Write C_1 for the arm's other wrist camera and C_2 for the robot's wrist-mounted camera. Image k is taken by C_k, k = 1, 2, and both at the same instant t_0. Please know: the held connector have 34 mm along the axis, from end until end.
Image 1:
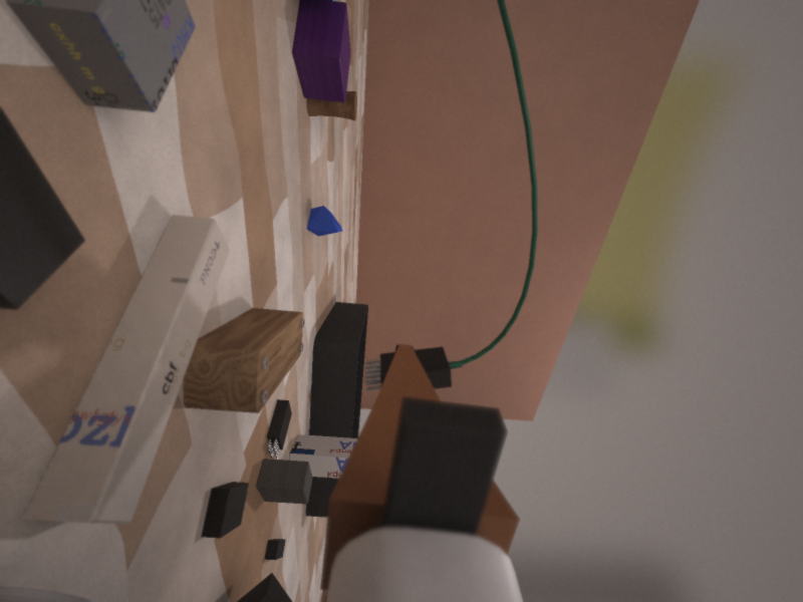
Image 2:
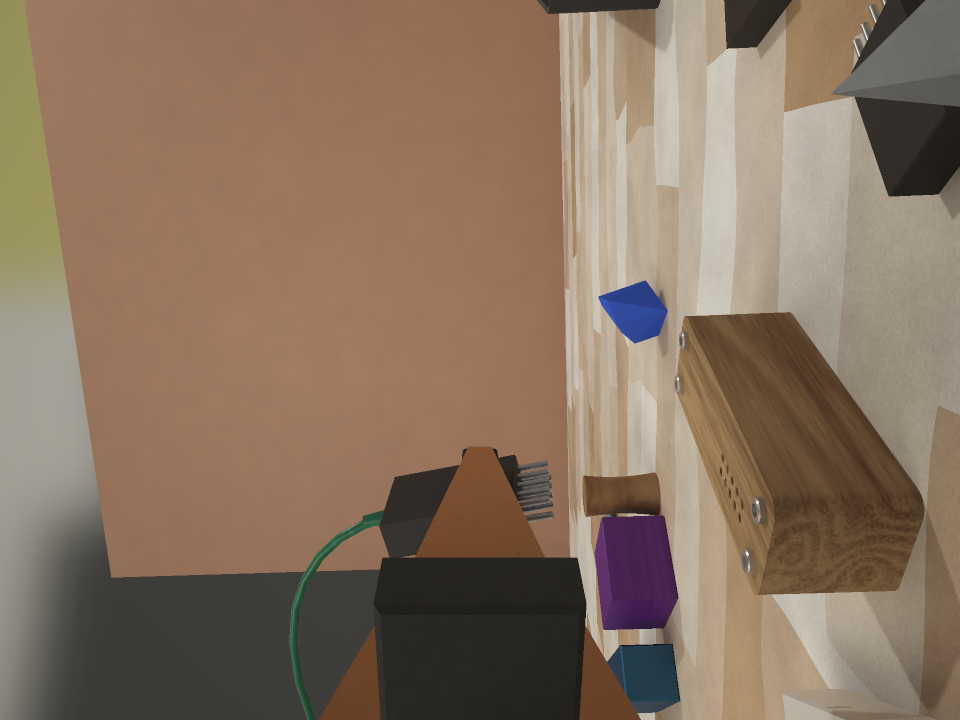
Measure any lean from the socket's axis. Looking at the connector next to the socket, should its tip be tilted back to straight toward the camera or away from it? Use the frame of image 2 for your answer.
Its tip should be tilted back away from the camera.
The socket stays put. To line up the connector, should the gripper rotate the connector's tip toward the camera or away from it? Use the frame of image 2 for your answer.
Rotate the tip 8° away from the camera.
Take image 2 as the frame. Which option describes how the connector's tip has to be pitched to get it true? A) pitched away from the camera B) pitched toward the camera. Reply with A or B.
A
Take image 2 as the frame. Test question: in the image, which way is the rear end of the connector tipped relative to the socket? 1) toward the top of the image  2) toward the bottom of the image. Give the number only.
2
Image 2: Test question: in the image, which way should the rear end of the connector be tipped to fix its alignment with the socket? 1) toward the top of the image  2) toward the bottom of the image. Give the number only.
1
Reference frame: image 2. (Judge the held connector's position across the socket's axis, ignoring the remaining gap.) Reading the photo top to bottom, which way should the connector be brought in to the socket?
Toward the bottom
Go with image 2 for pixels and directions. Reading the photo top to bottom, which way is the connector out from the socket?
Toward the top
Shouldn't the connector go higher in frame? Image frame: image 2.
No
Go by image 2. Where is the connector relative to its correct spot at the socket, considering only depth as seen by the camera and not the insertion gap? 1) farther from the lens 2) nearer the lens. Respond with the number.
2
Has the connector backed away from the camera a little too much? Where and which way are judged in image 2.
No
